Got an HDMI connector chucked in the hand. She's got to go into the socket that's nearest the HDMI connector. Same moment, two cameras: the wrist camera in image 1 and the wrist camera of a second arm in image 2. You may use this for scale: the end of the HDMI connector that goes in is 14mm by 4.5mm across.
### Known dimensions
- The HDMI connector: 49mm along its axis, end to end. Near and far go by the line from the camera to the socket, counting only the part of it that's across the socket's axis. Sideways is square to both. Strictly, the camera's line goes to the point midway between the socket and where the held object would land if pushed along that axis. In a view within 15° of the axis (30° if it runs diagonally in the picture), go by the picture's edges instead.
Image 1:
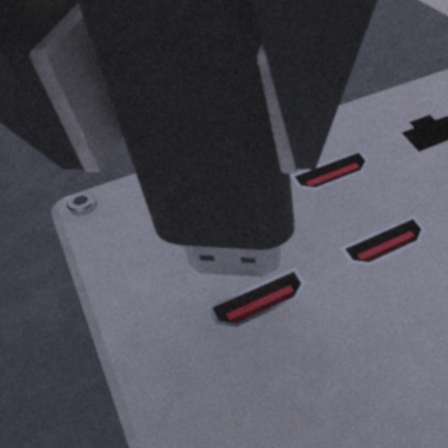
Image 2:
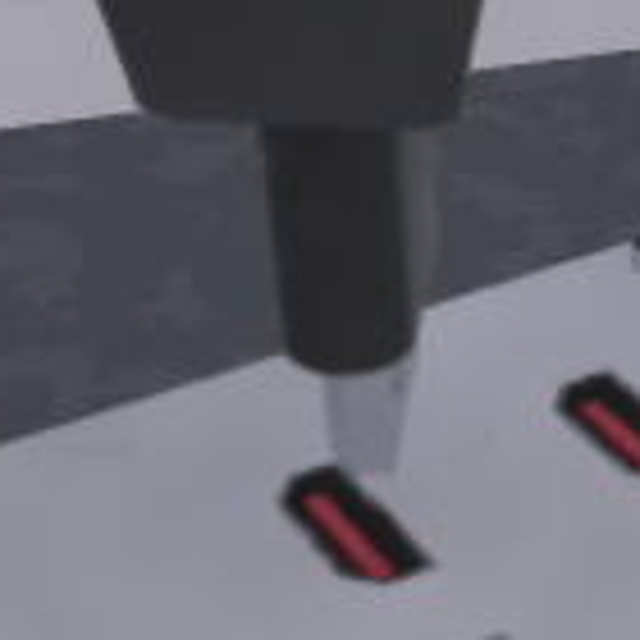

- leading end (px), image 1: (234, 264)
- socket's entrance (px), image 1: (260, 299)
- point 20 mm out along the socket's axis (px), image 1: (239, 220)
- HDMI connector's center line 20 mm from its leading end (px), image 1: (215, 174)
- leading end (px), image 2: (373, 413)
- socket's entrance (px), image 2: (346, 525)
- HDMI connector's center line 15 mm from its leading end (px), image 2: (355, 214)
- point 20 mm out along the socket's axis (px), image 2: (315, 260)
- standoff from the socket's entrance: 6.6 mm
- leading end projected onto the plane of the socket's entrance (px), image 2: (382, 497)
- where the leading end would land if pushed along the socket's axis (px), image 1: (241, 288)
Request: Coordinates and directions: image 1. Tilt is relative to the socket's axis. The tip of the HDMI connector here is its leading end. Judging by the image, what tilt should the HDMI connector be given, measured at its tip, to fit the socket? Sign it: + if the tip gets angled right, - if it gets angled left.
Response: 2.5°
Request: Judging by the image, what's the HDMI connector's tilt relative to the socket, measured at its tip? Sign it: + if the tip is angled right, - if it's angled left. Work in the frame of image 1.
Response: -2.5°
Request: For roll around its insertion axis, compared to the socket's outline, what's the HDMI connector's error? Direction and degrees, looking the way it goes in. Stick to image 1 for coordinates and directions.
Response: Clockwise 33.0°
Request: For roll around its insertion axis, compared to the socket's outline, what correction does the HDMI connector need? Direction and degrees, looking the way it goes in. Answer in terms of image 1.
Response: Counterclockwise 33.0°
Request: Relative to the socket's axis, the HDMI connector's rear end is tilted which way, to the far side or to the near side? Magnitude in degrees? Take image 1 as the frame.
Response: 0.0°
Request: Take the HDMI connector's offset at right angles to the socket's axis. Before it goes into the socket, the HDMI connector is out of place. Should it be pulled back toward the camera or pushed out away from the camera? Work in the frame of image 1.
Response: Pulled back
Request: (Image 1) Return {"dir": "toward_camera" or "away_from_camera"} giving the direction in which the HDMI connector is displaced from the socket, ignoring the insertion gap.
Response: {"dir": "away_from_camera"}
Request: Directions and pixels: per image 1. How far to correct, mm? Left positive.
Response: -2.3 mm
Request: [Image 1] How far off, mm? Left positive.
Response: 2.3 mm
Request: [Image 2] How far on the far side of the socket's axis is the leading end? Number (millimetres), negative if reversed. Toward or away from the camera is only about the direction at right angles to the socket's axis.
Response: 3.0
